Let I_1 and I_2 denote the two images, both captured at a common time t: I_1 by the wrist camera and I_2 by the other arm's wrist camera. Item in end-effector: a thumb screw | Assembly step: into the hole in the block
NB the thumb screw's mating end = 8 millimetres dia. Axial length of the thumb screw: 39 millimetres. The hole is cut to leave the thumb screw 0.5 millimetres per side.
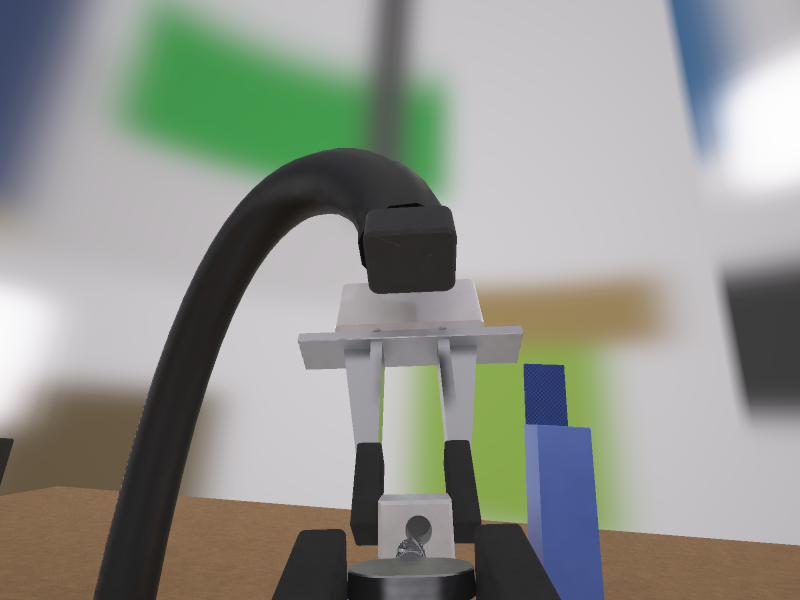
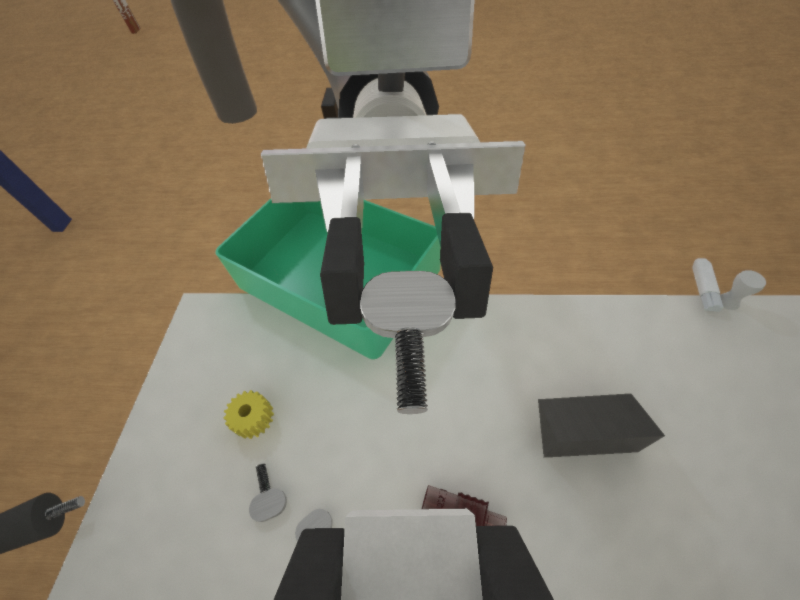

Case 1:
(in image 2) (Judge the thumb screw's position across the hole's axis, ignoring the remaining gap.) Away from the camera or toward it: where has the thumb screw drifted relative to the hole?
Away from it
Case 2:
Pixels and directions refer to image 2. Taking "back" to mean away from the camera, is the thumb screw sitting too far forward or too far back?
too far back
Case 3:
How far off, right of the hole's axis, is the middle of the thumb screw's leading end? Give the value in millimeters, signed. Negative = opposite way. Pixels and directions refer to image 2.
2.4
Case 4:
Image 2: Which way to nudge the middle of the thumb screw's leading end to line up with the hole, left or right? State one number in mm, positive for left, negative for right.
2.4
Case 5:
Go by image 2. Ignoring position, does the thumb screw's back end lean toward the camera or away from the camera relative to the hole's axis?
toward
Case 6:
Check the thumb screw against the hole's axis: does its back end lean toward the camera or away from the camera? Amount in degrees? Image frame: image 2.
toward, 3.9°
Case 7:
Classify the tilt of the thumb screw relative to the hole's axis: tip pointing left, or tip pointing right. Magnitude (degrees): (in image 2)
right, 1.0°
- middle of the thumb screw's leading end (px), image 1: (410, 554)
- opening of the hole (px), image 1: (418, 530)
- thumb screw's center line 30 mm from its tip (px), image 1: (411, 579)
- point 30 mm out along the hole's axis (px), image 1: (419, 553)
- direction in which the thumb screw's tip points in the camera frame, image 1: [0.02, 0.40, 0.91]
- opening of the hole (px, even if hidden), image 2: (404, 511)
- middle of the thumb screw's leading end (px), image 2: (412, 411)
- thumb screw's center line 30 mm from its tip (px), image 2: (407, 303)
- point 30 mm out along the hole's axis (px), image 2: (402, 378)
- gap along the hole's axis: 22.1 mm
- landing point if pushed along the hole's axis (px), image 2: (415, 512)
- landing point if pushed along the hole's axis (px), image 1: (411, 536)
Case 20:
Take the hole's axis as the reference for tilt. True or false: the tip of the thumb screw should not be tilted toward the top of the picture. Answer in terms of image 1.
False
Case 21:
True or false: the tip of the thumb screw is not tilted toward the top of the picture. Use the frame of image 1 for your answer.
True
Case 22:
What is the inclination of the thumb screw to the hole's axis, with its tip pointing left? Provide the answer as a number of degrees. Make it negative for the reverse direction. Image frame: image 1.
0.9
